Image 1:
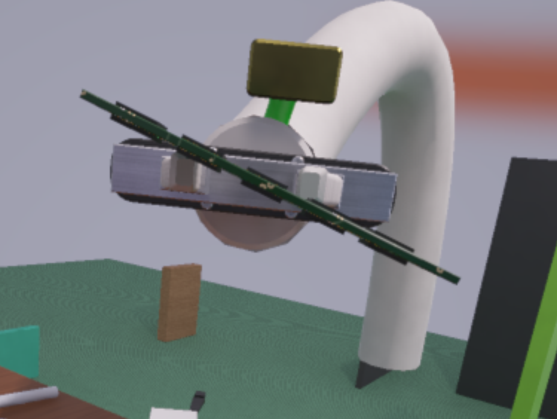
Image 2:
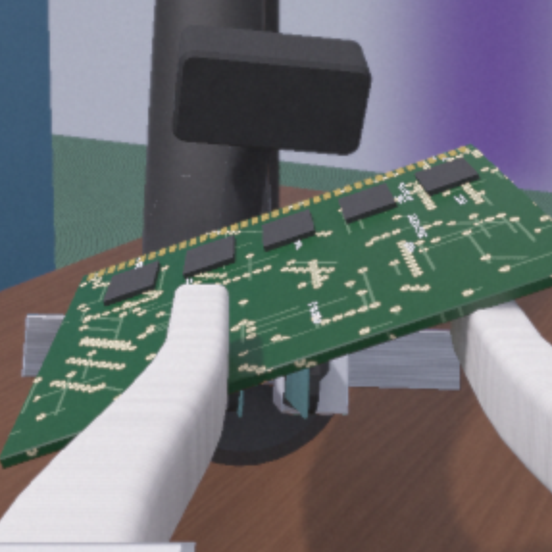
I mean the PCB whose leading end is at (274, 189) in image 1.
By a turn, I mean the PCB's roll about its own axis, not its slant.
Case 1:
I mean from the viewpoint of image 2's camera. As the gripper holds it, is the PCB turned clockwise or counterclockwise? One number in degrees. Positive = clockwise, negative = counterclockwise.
-19
